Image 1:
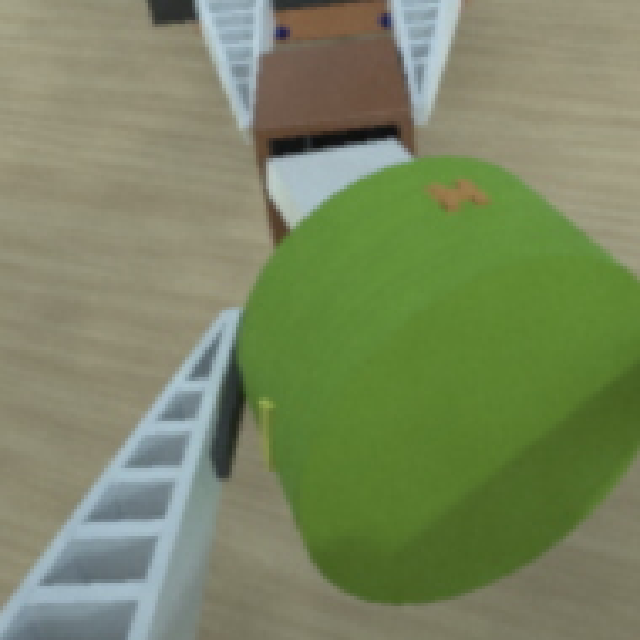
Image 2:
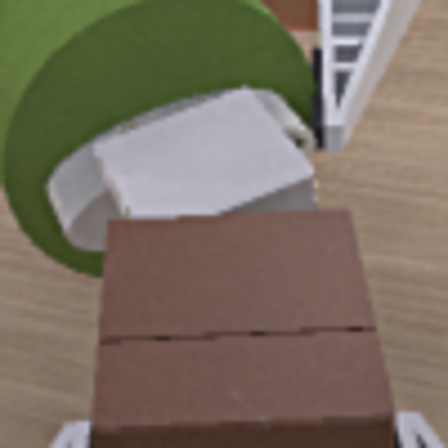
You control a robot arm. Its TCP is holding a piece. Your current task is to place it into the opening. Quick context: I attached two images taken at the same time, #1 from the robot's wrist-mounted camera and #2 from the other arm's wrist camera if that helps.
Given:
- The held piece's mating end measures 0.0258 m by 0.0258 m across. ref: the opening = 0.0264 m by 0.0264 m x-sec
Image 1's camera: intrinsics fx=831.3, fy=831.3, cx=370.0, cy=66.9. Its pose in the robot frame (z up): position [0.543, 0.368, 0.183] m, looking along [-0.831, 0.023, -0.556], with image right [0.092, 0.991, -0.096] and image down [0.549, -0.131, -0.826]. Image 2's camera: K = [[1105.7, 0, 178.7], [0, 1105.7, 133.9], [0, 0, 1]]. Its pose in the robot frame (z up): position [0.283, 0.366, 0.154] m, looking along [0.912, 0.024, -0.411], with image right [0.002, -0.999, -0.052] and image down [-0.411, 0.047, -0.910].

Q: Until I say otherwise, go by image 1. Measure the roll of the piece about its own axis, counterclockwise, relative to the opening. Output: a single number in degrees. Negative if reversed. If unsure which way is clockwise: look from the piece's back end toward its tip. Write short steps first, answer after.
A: Across its tip, its midline runs from (270, 216) to (386, 194)
Matched to the opening, that would run from (270, 225) to (386, 186)
So it's rolled about 9° clockwise
Answer: -9

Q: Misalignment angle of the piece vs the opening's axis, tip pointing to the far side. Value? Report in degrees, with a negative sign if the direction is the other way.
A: 2

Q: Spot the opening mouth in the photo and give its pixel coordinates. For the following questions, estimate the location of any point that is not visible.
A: (341, 186)

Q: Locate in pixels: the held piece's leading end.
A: (330, 205)

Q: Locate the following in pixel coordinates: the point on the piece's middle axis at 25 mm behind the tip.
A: (382, 276)

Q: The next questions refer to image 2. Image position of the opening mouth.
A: (231, 303)

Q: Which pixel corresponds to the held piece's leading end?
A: (247, 271)

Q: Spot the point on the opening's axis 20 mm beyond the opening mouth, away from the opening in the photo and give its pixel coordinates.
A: (226, 217)

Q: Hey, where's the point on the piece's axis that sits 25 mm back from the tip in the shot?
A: (188, 179)

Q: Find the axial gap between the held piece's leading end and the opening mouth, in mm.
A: 6.5

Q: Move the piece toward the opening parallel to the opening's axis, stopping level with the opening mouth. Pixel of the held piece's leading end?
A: (249, 301)

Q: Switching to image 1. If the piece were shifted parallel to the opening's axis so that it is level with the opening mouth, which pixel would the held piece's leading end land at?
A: (329, 187)
